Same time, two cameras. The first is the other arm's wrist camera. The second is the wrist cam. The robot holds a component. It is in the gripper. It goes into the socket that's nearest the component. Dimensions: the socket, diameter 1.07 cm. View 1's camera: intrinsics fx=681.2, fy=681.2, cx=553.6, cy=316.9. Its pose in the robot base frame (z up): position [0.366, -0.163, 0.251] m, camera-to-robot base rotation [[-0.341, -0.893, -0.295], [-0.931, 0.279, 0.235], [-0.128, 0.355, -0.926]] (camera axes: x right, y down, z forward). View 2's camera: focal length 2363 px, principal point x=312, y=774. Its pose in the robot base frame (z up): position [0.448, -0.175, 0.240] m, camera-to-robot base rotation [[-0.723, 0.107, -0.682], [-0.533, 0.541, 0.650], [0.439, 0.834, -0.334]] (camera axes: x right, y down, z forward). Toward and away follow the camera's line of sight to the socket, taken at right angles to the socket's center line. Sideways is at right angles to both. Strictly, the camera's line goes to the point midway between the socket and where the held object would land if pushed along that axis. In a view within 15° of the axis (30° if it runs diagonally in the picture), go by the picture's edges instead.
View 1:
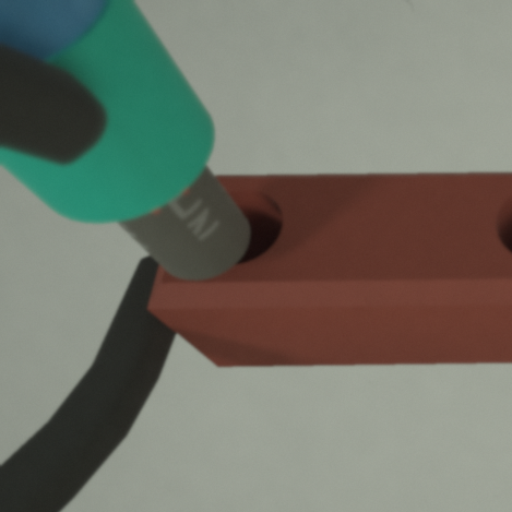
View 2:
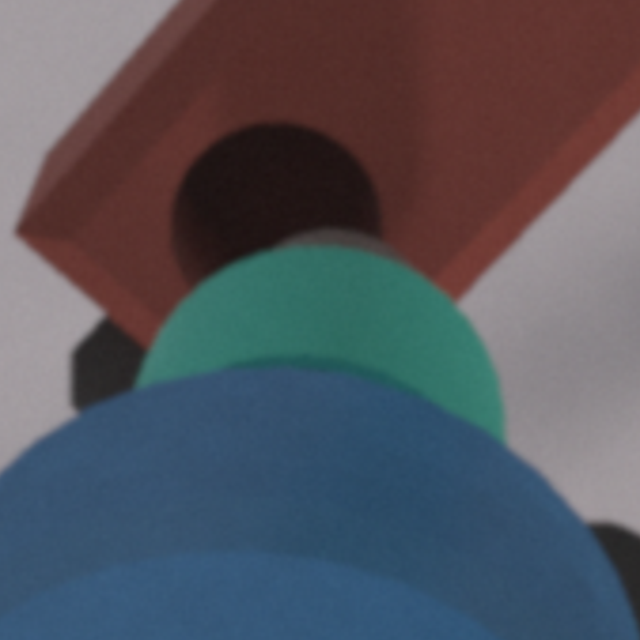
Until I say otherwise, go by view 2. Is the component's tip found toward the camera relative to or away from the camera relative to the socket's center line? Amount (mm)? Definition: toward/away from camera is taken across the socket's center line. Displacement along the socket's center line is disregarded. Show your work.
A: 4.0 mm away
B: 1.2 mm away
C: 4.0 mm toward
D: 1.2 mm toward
View 2: tip at x=334, y=328, socket at x=276, y=229
View 1: tip at x=206, y=243, socket at x=237, y=226
Let g be the gap along the axis, d the offset away from view 2's camera, and s the offset to the right in view 2
s ≈ 2.8 mm
In view 2 it looks 4.7 mm out along the axis: 0.24 g + 0.97 d - 0.05 s = 4.7
In view 1 it looks 0.2 mm out along the axis: 0.65 g - 0.06 d - 0.76 s = 0.2
Solving: g = 4.0 mm, d = 4.0 mm
So: A
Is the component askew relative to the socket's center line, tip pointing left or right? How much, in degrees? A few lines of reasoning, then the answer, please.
Tip at x=334, y=328
30 mm back along its center line: x=300, y=555
If it were straight, that would be at x=346, y=554
The difference has a component of 46.6 px left
At about 26.2 px/mm, that's 46.6 / 26.2 = 1.8 mm
Its tail end leans asin(1.8 / 30) = 3° that way, so its tip points right
So: Right, 3°
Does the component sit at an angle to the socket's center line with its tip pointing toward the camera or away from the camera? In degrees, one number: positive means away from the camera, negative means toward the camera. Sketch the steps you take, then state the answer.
If it were straight, the component would be seen about 16° from end-on
It's seen about 17° from end-on
Its tail end leans 17 - 16 = 1° away from the camera, so its tip points toward the camera
So: -1
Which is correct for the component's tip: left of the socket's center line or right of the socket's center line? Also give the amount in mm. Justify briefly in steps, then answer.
Tip at x=334, y=328, socket at x=276, y=229
Gap along the axis ≈ 3.9 mm
Pushed straight in, it lands at x=333, y=306
Its miss has a component of 55.1 px right
Scale that way ≈ 19.8 px/mm
Offset = 55.1 / 19.8 = 2.8 mm
So: Right, 2.8 mm
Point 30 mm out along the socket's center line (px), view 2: x=272, y=422
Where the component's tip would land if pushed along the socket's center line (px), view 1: x=221, y=261
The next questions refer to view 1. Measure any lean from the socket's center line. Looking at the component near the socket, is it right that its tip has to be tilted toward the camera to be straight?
No
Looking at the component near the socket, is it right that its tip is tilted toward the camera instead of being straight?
Yes
